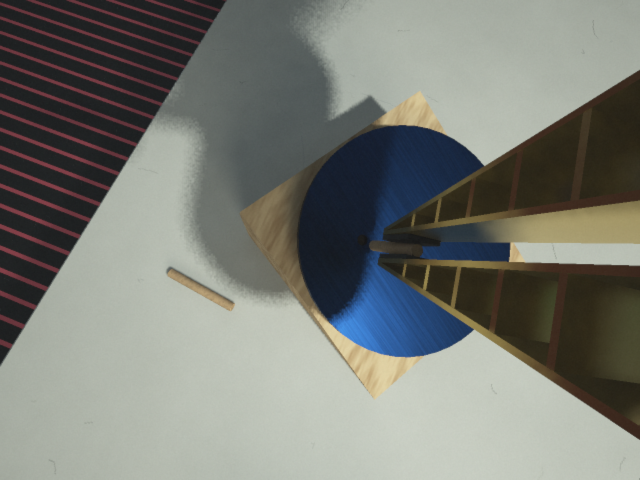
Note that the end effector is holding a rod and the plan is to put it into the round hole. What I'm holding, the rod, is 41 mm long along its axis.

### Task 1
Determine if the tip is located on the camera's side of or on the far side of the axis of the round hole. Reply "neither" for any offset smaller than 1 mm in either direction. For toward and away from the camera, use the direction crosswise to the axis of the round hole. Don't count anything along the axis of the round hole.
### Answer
far side
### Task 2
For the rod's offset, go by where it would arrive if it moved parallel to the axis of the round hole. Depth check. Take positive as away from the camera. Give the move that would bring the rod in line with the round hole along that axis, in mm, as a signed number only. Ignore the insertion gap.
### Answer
-3.1
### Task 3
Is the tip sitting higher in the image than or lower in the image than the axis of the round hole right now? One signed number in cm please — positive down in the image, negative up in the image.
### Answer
0.28
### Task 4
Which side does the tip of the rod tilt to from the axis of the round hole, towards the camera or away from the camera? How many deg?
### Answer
0°
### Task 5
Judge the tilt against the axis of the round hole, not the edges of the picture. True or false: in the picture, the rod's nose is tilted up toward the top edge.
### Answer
True
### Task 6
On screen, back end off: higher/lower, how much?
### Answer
Lower, 3°
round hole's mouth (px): (362, 240)
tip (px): (373, 245)
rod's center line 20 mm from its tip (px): (392, 247)
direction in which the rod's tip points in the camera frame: [-0.25, -0.03, 0.97]
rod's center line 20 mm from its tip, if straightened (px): (392, 244)
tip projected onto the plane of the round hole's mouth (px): (368, 245)
